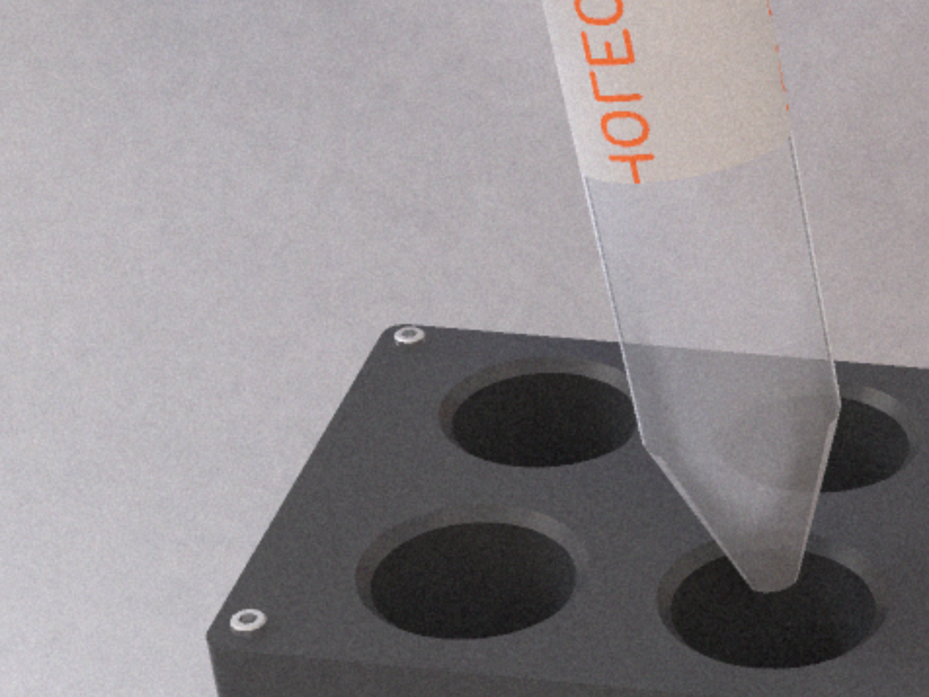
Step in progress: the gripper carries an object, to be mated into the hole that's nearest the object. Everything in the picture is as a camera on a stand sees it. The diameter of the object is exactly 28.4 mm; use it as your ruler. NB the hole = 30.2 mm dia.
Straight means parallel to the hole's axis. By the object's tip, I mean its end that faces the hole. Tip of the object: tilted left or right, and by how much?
Right by 10°
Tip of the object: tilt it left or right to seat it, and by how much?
Left by 10°
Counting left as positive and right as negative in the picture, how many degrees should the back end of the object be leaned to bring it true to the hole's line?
-10°
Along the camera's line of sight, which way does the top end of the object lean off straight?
Away from the camera
